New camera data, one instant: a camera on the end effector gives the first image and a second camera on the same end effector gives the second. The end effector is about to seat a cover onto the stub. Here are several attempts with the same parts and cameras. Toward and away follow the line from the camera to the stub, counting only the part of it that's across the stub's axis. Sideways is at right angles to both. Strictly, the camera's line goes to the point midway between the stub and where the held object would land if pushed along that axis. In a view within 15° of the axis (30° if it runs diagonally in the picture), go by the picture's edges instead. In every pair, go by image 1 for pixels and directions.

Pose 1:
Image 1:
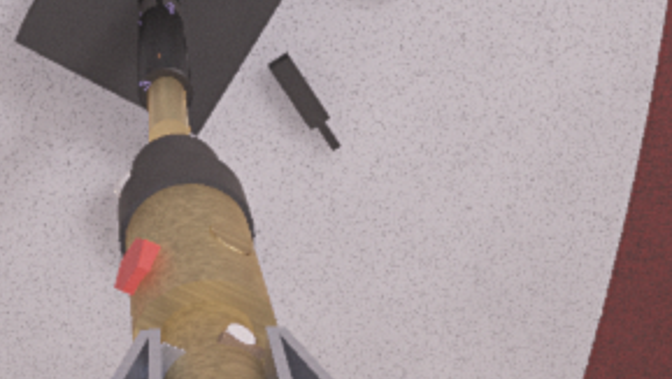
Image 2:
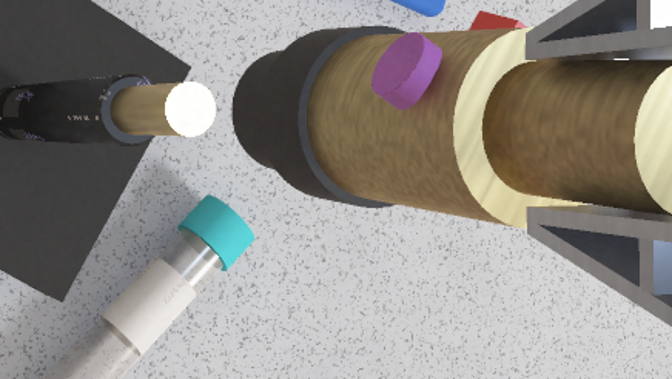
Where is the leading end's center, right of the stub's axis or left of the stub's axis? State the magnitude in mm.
0.7 mm right
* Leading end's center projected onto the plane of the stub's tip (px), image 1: (171, 122)
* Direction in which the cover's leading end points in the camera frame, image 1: [-0.07, -0.32, 0.95]

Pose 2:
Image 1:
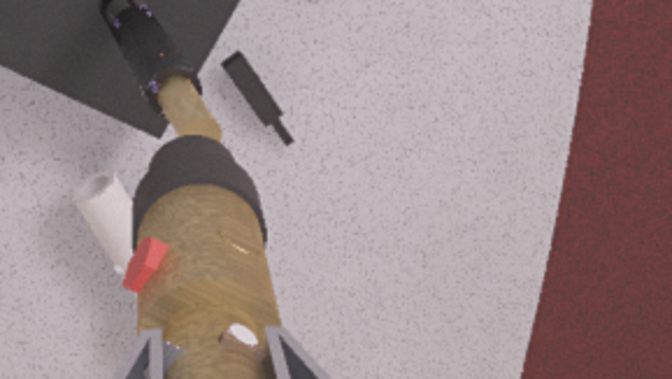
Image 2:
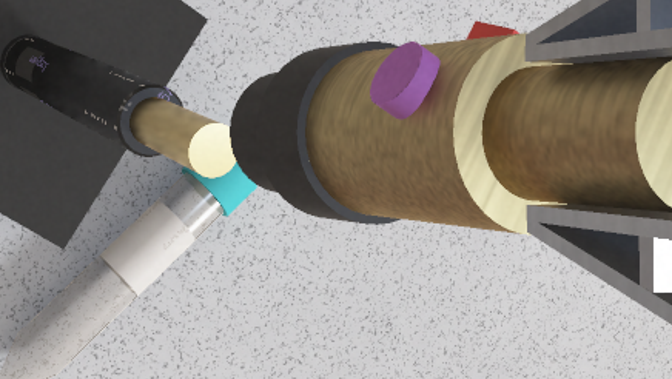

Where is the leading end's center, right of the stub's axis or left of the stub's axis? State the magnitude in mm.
6.2 mm left
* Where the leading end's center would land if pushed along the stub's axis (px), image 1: (170, 135)
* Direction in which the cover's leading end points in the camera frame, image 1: [-0.02, -0.32, 0.95]

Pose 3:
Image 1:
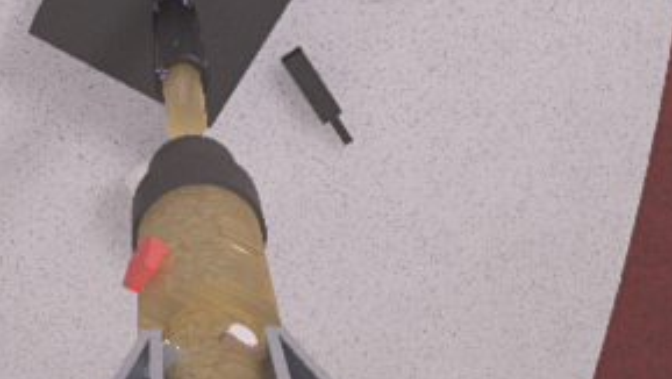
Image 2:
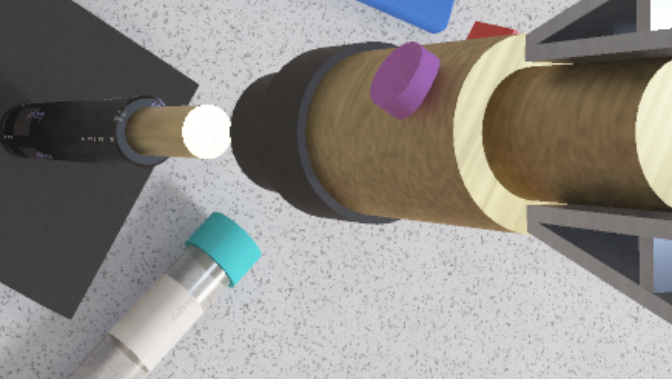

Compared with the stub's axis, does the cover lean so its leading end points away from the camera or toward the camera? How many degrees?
0.0°

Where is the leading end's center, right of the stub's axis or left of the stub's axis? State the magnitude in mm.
0.0 mm
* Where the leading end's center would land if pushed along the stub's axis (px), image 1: (186, 123)
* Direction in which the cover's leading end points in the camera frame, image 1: [-0.02, -0.32, 0.95]

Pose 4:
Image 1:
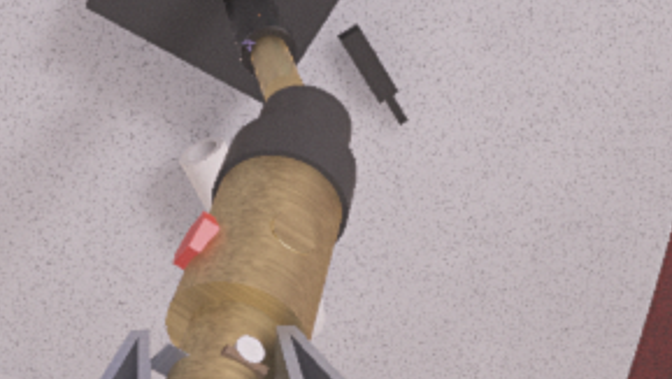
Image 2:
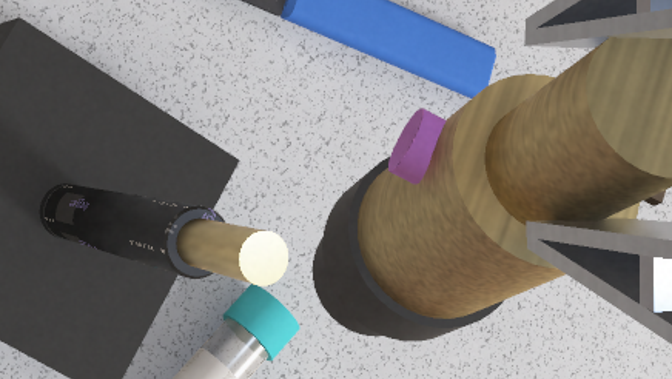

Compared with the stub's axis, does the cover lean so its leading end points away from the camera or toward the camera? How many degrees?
3.1° toward

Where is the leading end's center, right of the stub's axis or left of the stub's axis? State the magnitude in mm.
1.7 mm right
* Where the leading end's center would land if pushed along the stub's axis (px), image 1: (285, 76)
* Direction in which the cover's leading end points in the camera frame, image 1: [0.29, -0.49, 0.82]
